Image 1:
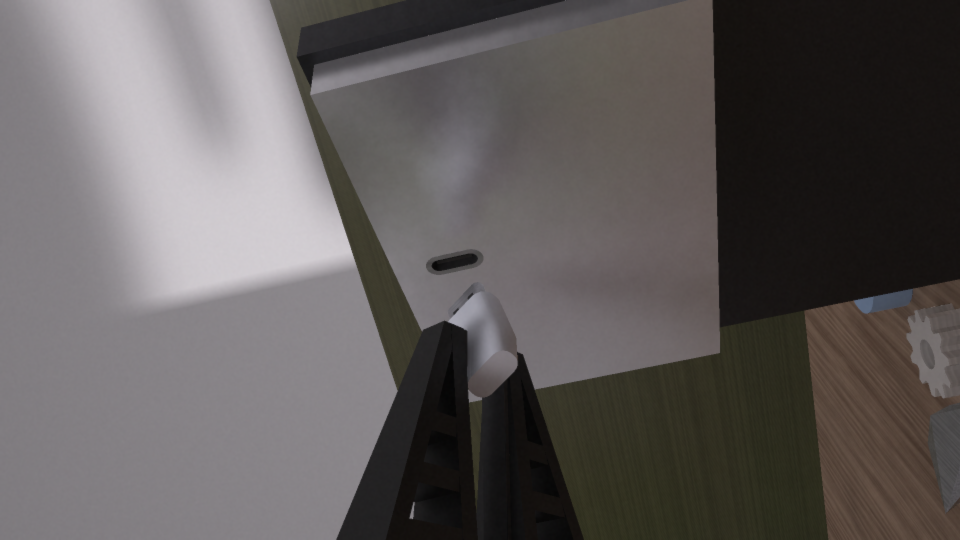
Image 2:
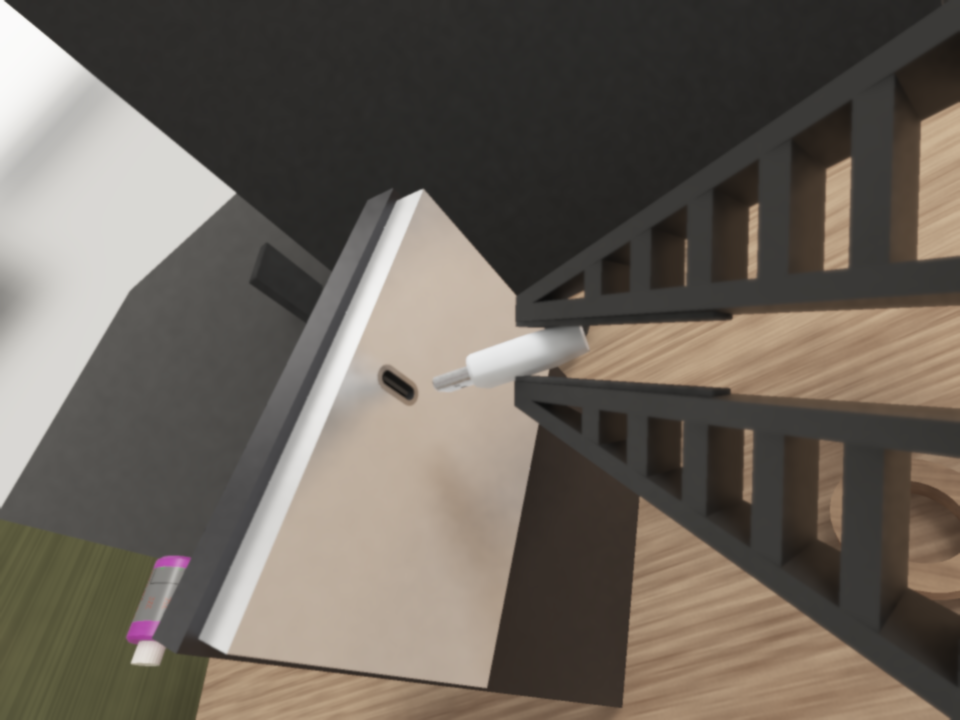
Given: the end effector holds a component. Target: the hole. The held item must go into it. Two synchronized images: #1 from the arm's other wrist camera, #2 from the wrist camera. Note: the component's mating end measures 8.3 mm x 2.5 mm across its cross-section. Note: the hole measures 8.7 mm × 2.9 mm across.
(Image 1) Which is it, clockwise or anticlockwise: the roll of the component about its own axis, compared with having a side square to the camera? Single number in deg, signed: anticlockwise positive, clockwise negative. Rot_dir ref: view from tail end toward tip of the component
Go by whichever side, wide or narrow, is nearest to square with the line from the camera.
29
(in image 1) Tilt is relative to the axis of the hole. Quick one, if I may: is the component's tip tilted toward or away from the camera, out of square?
Away
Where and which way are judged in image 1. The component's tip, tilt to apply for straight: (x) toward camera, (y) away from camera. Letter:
x
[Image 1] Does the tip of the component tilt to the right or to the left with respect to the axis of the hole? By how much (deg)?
Left, 7°
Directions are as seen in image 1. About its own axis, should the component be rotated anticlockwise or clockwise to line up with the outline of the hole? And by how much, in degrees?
Clockwise, 31°
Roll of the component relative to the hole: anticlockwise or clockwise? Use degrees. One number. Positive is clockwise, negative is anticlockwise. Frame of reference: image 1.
-31
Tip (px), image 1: [465, 299]
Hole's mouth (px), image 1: [454, 262]
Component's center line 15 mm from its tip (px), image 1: [480, 339]
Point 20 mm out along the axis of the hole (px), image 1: [460, 348]
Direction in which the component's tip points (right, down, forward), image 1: [-0.17, -0.38, 0.91]
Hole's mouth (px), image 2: [398, 385]
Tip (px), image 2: [441, 385]
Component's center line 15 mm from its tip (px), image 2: [521, 358]
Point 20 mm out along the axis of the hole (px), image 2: [484, 375]
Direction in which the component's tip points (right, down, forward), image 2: [-0.91, 0.32, 0.26]
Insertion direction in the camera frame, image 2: [-0.79, 0.11, 0.60]
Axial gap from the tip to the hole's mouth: 9.6 mm
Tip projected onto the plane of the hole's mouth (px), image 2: [403, 389]
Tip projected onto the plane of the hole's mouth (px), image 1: [462, 260]
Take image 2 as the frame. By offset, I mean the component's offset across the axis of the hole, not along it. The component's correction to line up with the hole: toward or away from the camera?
Toward
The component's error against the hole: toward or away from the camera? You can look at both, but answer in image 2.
Away
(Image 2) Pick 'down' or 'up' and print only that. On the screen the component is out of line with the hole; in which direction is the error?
down
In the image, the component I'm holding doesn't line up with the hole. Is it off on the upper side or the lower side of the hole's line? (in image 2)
lower
